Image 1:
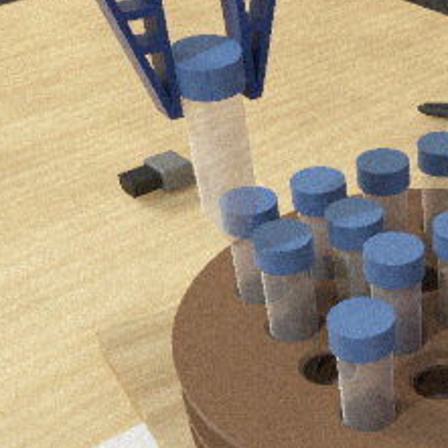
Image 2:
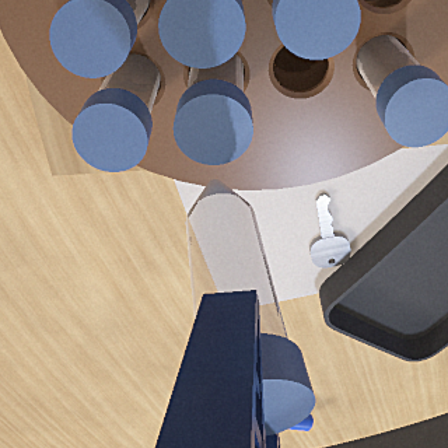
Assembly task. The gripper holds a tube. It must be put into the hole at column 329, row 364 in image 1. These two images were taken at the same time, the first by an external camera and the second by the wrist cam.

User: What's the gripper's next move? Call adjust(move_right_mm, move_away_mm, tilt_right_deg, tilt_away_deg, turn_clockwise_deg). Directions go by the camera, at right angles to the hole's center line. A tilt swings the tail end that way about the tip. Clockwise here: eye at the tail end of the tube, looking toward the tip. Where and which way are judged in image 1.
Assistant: adjust(25.4, -22.0, -1, 6, 0)
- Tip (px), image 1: x=236, y=242
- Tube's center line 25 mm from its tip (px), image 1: x=226, y=181
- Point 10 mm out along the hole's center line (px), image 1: x=327, y=342
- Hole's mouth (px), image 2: x=301, y=68
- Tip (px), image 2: x=215, y=185
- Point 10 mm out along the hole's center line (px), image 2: x=305, y=80
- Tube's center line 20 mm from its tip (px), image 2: x=222, y=232
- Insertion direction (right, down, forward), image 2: [-0.09, -0.44, 0.89]
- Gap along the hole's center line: 41.3 mm
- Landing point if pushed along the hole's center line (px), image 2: x=217, y=118
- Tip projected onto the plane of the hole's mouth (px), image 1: x=253, y=337

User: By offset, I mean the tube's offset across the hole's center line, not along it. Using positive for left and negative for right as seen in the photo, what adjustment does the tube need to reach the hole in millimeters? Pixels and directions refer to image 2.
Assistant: -30.3 mm
